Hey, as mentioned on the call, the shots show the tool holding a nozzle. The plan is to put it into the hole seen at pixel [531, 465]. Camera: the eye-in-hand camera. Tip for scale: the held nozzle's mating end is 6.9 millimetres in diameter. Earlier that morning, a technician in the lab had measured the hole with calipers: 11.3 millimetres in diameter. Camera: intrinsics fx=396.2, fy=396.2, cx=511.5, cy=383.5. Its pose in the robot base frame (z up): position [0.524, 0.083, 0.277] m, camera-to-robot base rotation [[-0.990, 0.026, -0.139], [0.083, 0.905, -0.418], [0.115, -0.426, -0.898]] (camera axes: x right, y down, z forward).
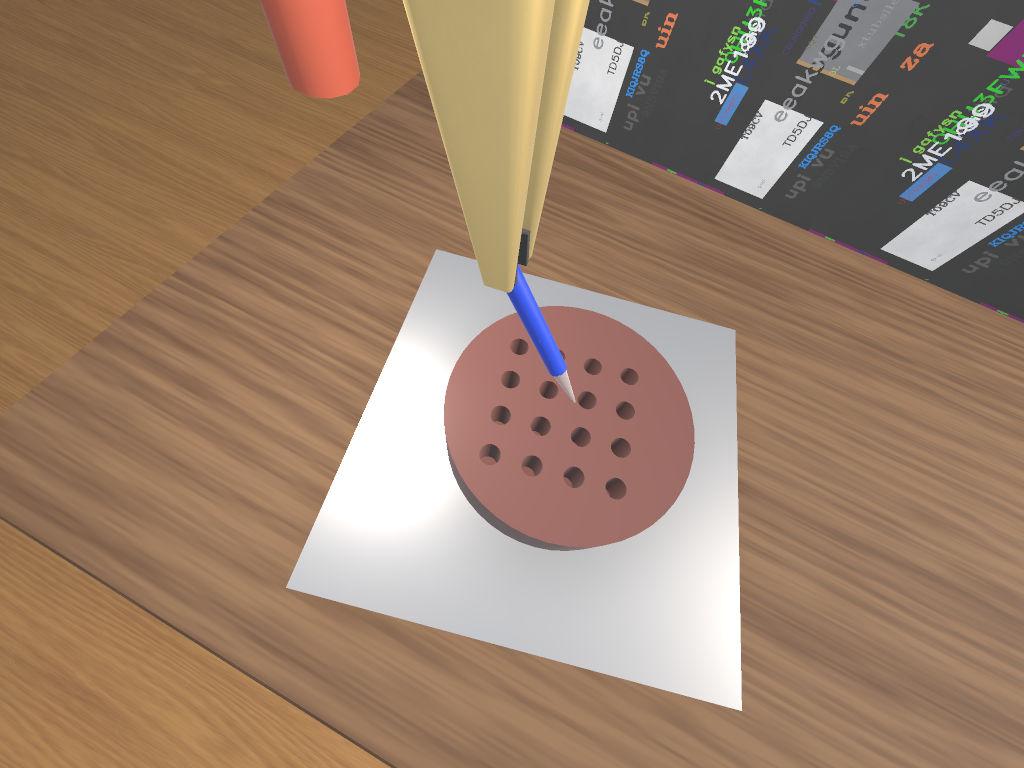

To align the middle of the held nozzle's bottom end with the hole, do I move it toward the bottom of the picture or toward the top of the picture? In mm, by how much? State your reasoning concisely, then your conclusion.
Leading end at (574, 401), hole at (531, 465)
Gap along the axis ≈ 24.3 mm
Pushed straight in, it lands at (563, 418)
Its miss has a component of 48.5 px toward the top of the picture
Scale that way ≈ 1.79 px/mm
Offset = 48.5 / 1.79 = 27.1 mm
So: Down, 27.1 mm
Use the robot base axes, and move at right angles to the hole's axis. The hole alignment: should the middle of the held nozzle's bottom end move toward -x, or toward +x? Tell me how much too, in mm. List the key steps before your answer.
Move to the right ≈ -18.2 mm, along [-1.00, 0.08, 0.00]
Move toward the bottom of the picture ≈ 27.2 mm, along [0.08, 1.00, 0.00]
x: -18.2 × -1.0 + 27.2 × 0.08 = 20.4 mm
So: +x, 20.4 mm
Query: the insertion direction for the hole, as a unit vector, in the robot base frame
[0.00, 0.00, -1.00]
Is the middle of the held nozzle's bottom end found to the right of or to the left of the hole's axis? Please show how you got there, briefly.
Leading end at (574, 401), hole at (531, 465)
Gap along the axis ≈ 24.3 mm
Pushed straight in, it lands at (563, 418)
Its miss has a component of 33.1 px to the right
Scale that way ≈ 1.82 px/mm
Offset = 33.1 / 1.82 = 18.2 mm
So: Right
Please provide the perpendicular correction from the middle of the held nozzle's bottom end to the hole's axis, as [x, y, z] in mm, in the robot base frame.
[20.4, 25.5, 0.0]
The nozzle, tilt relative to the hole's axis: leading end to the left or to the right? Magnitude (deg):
Right, 30°
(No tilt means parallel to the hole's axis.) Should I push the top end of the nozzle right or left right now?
Right
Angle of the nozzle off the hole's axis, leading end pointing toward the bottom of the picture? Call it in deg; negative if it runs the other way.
14
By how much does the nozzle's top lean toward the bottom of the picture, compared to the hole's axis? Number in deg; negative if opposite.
-14
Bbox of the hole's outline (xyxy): [521, 455, 542, 476]
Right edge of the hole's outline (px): (542, 466)
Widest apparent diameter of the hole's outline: 22 px
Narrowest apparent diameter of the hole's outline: 21 px
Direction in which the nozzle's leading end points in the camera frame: [0.40, 0.60, 0.70]
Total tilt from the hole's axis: 33°
